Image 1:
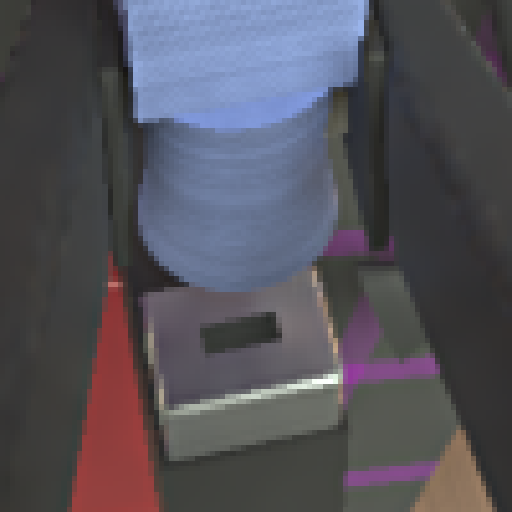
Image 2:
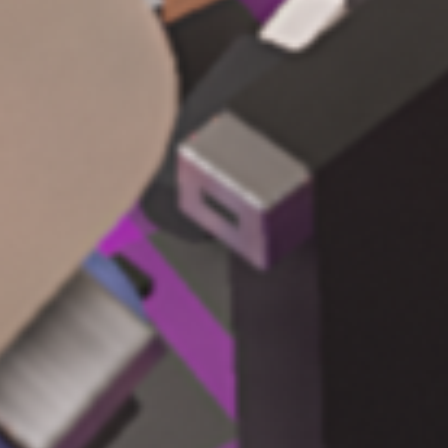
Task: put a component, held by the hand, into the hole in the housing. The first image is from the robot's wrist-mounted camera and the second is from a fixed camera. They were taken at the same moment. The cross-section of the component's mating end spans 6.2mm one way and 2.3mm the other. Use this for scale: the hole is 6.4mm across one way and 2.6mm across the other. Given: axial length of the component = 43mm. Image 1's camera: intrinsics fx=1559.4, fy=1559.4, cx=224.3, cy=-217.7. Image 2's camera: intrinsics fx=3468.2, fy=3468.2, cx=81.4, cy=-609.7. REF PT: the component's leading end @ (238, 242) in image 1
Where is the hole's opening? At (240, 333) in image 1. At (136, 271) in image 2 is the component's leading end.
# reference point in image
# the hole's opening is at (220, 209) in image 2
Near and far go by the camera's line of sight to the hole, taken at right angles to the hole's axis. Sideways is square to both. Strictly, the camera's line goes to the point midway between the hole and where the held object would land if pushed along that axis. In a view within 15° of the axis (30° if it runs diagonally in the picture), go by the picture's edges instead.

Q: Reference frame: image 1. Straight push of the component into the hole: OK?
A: Yes. It's lined up and straight, so guide it straight in.

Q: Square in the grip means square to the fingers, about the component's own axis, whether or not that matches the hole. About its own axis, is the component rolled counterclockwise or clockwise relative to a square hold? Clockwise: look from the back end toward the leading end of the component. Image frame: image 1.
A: counterclockwise

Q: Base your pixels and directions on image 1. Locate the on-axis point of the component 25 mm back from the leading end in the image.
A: (233, 31)

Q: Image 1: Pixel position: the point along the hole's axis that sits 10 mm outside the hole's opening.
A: (238, 267)

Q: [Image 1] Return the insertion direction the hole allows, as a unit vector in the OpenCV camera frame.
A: [0.02, 0.74, 0.67]

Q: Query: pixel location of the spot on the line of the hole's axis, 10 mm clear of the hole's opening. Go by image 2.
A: (159, 255)

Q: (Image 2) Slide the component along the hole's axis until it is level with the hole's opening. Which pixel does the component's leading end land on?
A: (219, 208)

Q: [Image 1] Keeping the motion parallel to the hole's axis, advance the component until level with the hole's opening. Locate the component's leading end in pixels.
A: (241, 333)
